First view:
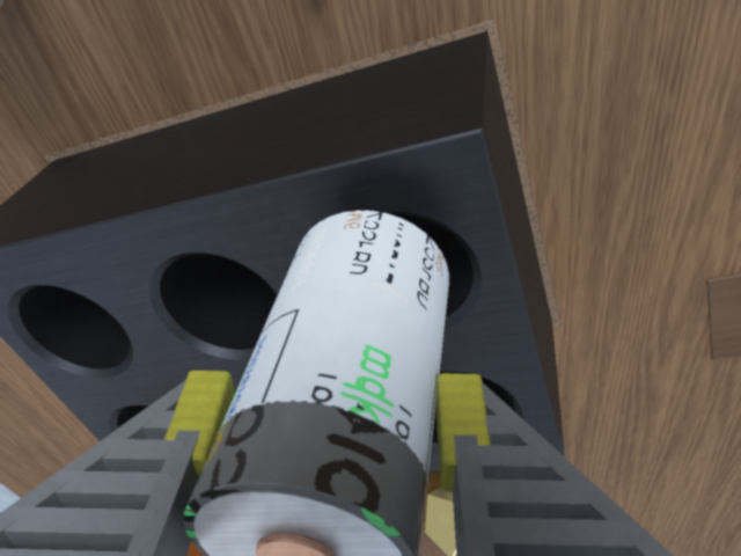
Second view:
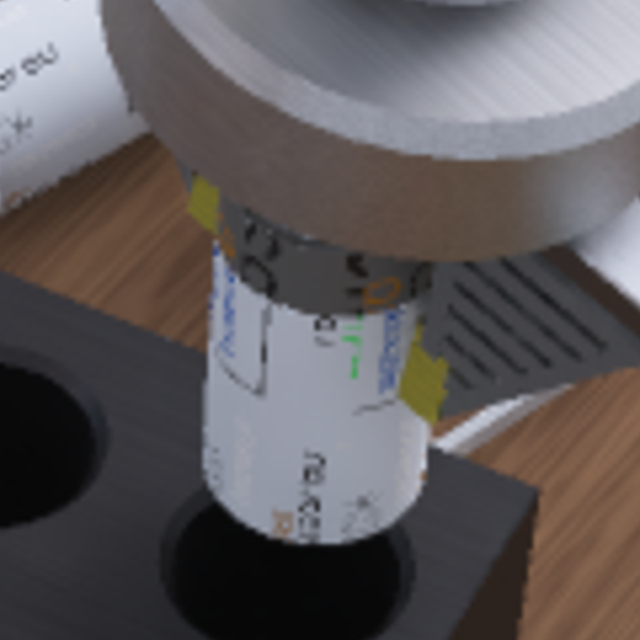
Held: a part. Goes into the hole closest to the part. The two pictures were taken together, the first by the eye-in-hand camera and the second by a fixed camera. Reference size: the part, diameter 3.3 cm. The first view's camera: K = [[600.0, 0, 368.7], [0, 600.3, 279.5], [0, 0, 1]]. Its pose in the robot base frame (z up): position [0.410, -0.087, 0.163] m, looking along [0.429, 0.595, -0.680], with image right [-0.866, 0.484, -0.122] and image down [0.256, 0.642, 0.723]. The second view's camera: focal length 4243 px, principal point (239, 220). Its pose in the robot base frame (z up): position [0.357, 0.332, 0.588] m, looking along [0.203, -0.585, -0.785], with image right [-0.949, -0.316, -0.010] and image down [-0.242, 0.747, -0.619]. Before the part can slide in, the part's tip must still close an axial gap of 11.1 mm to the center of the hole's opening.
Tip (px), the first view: (371, 274)
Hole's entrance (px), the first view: (400, 279)
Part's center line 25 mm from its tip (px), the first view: (348, 360)
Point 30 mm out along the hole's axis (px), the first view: (381, 373)
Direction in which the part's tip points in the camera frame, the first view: [0.17, -0.63, 0.76]
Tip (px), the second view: (313, 460)
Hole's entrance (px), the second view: (287, 562)
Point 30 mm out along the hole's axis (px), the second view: (299, 425)
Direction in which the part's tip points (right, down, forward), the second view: [-0.05, 0.70, 0.71]
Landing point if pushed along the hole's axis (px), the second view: (309, 510)
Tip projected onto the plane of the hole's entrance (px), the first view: (379, 244)
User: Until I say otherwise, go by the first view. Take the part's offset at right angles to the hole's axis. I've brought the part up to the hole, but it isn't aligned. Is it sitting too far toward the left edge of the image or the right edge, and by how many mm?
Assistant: The left edge, 6.6 mm
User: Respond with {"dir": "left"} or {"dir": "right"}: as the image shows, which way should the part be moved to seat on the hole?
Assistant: {"dir": "right"}
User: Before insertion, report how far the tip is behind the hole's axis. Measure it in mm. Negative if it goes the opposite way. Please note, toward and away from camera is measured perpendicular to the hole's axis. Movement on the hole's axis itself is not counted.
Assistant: -8.6
